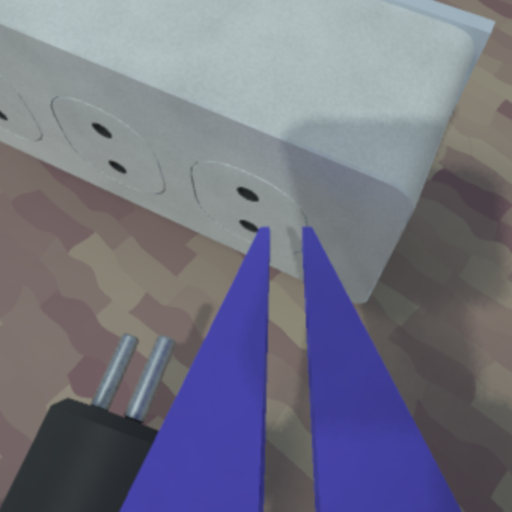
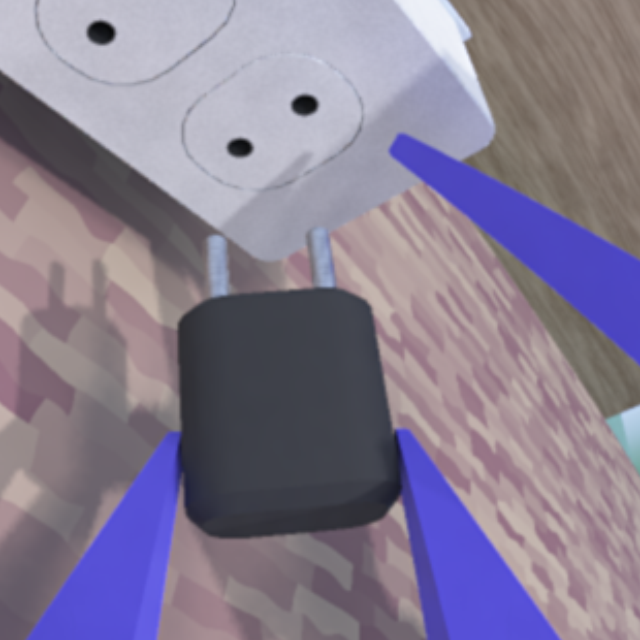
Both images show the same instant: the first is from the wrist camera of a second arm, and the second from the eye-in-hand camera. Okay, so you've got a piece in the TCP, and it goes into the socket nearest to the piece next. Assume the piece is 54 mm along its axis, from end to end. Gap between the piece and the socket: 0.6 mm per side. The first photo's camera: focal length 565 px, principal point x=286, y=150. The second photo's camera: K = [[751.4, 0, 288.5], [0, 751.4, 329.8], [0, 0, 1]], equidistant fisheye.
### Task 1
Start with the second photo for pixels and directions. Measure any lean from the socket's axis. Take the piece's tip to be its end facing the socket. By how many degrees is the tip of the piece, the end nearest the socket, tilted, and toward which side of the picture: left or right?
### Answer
3° to the left
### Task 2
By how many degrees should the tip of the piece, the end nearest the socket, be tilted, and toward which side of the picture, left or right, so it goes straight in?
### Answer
3° to the right
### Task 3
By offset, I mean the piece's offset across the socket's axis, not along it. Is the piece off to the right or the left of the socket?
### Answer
It's off to the left.
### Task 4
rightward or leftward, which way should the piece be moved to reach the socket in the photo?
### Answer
rightward
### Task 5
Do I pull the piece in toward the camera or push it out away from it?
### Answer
Push it out away from the camera, 6 mm.
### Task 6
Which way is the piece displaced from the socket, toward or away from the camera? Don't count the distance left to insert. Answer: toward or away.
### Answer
toward
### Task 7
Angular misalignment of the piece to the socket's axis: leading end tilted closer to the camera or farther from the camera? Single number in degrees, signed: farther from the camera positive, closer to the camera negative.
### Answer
-7
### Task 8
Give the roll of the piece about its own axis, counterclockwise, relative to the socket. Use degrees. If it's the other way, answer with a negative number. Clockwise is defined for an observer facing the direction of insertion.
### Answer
-39
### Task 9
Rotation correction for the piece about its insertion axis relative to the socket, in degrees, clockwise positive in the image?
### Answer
-39
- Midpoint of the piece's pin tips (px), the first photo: x=148, y=337
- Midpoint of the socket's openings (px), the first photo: x=248, y=211
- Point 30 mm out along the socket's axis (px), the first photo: x=190, y=314
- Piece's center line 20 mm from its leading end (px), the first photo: x=108, y=429
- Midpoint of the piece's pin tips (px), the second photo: x=266, y=236
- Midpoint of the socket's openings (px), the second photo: x=271, y=127
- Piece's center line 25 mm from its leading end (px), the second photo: x=278, y=356
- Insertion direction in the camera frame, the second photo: [-0.04, -0.81, 0.58]
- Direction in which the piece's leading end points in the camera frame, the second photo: [-0.10, -0.87, 0.48]
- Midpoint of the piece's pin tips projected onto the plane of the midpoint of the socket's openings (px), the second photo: x=262, y=107
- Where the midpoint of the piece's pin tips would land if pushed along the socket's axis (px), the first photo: x=229, y=199
